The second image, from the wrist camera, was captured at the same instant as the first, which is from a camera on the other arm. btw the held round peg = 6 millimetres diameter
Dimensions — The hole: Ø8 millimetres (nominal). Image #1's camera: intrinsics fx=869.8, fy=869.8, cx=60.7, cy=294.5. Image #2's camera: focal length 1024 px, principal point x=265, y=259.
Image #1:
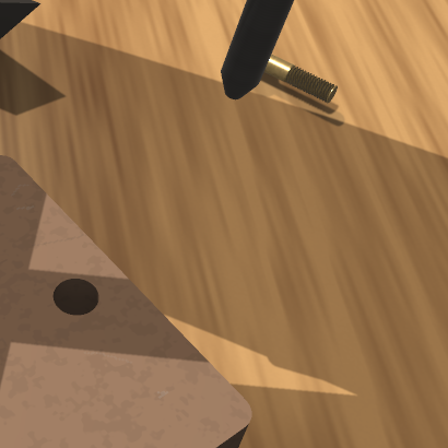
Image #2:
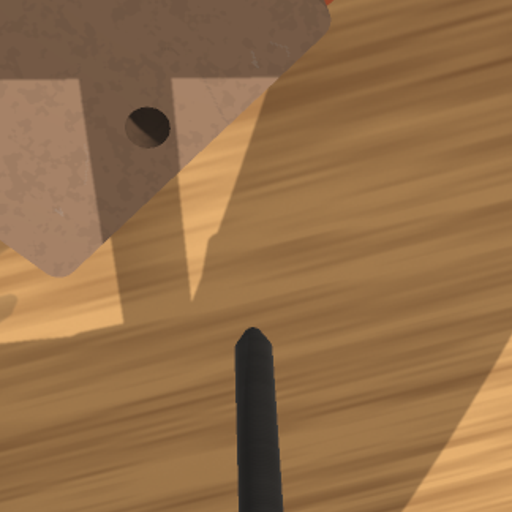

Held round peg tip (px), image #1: x=233, y=93
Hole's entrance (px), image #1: x=76, y=296
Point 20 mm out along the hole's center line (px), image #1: x=82, y=219
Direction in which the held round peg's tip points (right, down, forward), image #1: [-0.13, 0.55, 0.83]
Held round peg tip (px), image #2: x=252, y=333
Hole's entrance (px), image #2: x=147, y=127
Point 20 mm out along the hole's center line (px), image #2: x=146, y=181
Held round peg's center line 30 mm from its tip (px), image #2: x=259, y=482
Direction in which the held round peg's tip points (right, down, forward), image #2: [-0.04, -0.62, 0.79]
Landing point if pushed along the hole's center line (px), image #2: x=239, y=223
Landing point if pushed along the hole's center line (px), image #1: x=196, y=242
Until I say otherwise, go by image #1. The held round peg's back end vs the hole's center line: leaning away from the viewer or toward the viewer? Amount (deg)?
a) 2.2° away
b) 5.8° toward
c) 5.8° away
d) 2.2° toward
d
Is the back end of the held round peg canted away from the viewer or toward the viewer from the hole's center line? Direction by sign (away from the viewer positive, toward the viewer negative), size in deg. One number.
-2.2
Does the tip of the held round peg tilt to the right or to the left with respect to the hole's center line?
Left
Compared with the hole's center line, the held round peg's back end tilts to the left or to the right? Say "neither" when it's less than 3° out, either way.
Right
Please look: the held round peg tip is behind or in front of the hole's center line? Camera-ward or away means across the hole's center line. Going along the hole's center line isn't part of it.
Behind
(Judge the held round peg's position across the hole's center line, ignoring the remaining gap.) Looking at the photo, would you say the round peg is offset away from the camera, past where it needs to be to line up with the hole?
Yes
